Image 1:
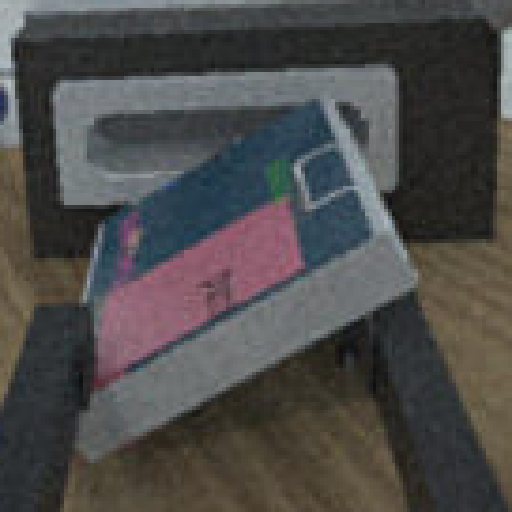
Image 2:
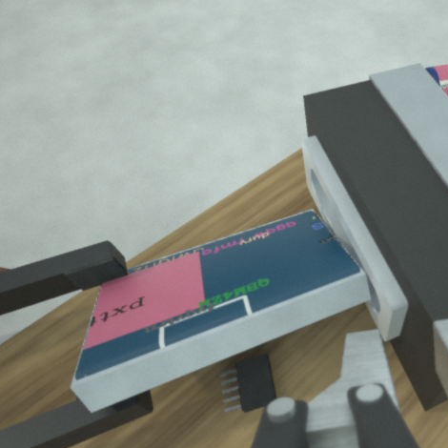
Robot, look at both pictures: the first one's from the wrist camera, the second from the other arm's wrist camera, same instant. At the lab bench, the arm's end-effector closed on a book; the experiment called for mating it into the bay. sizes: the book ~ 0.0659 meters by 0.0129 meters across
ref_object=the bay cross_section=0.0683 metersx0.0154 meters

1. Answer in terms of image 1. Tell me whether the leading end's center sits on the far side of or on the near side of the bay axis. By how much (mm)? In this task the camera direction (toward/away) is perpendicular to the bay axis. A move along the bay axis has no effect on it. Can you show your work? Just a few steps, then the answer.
Image 1: leading end at [220, 179], bay at [226, 140]
Image 2: leading end at [337, 247], bay at [341, 236]
Let g be the gap along the axis, d the offset away from image 1's camera, and s the offset to the right in image 1
s ≈ -1.9 mm
In image 1 it looks 9.5 mm out along the axis: 0.29 g + 0.96 d + 0.01 s = 9.5
In image 2 it looks 3.1 mm out along the axis: 0.98 g + 0.17 d - 0.11 s = 3.1
Solving: g = 1.3 mm, d = 9.5 mm
Answer: 9.5 mm to the far side
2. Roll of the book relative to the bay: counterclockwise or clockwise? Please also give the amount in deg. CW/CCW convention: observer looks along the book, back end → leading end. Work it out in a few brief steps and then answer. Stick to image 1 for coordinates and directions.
Across its leading end, its midline runs from [111, 243] to [336, 112]
Matched to the bay, that would run from [90, 185] to [352, 173]
So it's rolled about 29° counterclockwise
Answer: 29° counterclockwise
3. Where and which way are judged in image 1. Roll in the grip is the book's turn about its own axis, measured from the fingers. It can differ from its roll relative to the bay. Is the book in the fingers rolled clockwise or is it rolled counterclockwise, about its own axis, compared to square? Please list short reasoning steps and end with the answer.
Across its leading end, its midline runs from [111, 243] to [336, 112]
Square in the fingers, that would run from [90, 185] to [352, 173]
So it's rolled about 29° counterclockwise
Answer: counterclockwise
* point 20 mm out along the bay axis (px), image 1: [228, 166]
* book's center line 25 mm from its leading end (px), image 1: [222, 216]
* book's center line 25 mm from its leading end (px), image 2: [278, 268]
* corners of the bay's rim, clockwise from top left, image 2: [308, 162], [380, 300], [377, 318], [311, 187]
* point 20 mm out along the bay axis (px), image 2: [292, 253]
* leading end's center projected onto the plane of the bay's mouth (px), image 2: [340, 246]
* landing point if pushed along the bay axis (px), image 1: [220, 177]
